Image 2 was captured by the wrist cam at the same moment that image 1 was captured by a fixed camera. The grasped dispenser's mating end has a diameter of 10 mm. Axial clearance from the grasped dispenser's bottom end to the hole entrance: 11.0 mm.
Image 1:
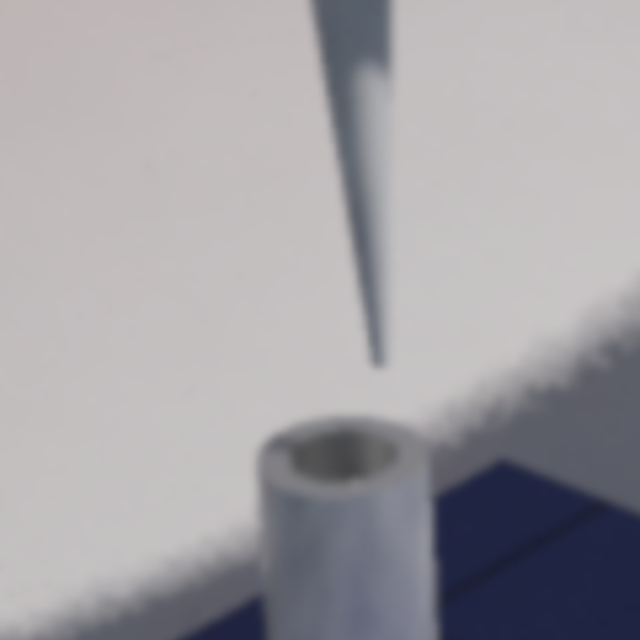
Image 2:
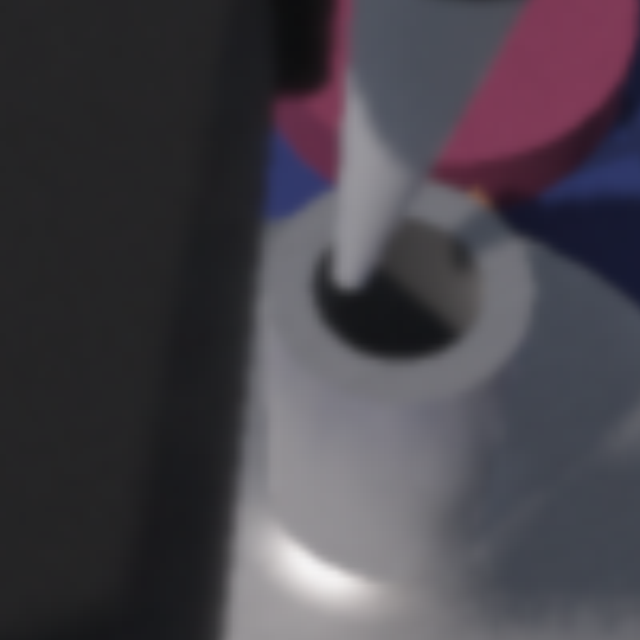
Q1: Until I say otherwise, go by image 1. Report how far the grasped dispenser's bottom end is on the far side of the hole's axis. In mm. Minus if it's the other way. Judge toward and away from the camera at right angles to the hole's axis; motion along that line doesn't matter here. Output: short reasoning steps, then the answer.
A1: Image 1: tip at (382, 364), hole at (342, 456)
Image 2: tip at (350, 275), hole at (398, 288)
Let g be the gap along the axis, d the offset away from image 1's camera, and s the offset to the right in image 1
s ≈ 4.5 mm
In image 1 it looks 8.9 mm out along the axis: 0.89 g + 0.47 d = 8.9
In image 2 it looks -3.0 mm across the axis (right is positive): 0.95 d - 0.31 s = -3.0
Solving: g = 10.9 mm, d = -1.7 mm
Answer: -1.7
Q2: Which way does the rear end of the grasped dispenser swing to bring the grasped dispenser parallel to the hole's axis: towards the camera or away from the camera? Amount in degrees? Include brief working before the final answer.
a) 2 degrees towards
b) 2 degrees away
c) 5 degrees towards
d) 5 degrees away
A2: If it were straight, the grasped dispenser would be seen about 63° from end-on
It's seen about 68° from end-on
Its rear end leans 68 - 63 = 5° away from the camera, so its tip points towards the camera
Answer: c
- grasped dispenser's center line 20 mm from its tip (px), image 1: (366, 179)
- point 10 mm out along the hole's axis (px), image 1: (338, 368)
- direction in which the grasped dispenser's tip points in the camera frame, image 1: [0.07, 0.97, 0.21]
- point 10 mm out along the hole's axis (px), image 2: (403, 235)
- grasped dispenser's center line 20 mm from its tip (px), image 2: (388, 153)
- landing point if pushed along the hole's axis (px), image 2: (347, 332)
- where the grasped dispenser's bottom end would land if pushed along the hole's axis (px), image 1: (386, 461)
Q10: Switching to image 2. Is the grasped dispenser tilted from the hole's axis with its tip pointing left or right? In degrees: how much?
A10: 5 degrees left
